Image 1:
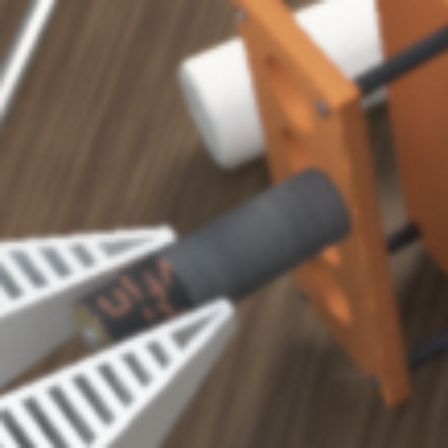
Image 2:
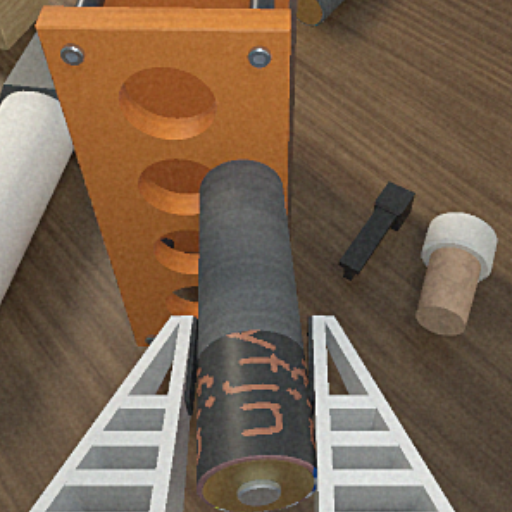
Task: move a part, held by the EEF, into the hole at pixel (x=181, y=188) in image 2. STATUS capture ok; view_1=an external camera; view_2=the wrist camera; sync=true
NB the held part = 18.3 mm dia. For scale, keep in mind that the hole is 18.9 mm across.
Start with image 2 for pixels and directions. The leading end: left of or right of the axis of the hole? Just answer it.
Right
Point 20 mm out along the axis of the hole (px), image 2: [170, 263]
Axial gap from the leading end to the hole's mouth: 1 mm
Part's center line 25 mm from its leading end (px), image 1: [241, 252]
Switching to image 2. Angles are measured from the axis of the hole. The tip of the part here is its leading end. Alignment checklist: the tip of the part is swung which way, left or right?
left
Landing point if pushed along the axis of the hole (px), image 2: [241, 185]
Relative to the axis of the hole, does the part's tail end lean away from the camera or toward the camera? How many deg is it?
8° toward
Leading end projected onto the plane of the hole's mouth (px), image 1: [334, 198]
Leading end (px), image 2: [241, 190]
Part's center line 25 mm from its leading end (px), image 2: [246, 278]
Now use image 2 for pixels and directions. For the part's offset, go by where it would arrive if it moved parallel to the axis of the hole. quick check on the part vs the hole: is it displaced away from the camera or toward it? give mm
toward the camera, 3 mm
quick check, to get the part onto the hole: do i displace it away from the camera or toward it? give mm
away from the camera, 3 mm
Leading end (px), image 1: [329, 201]
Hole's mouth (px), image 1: [303, 164]
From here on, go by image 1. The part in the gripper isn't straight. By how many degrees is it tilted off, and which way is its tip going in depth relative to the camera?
9°, tip away from the camera
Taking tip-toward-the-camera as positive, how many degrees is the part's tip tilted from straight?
-9 degrees
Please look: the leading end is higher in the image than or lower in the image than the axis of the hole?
Lower
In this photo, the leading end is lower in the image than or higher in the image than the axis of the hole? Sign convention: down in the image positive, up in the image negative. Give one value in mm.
+10
